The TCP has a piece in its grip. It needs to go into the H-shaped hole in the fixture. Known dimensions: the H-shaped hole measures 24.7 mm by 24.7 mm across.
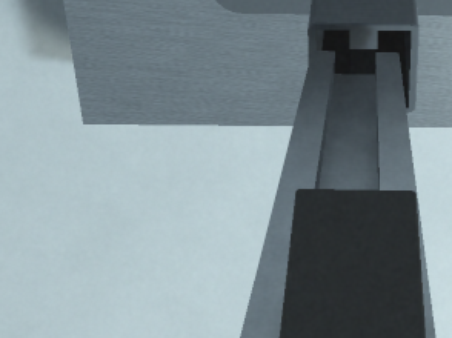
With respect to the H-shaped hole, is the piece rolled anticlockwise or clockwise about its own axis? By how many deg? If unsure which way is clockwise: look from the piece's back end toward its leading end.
1° clockwise
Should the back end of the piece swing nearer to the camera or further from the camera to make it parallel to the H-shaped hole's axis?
further
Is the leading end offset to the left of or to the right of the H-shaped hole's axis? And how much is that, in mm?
2.1 mm left
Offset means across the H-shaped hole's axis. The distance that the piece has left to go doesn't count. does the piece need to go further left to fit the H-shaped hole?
no
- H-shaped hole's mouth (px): (363, 69)
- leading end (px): (354, 93)
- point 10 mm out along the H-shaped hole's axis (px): (362, 95)
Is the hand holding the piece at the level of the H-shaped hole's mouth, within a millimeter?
no
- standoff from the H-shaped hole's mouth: 9.7 mm
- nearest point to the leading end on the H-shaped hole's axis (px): (362, 94)
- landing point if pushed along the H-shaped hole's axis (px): (355, 68)
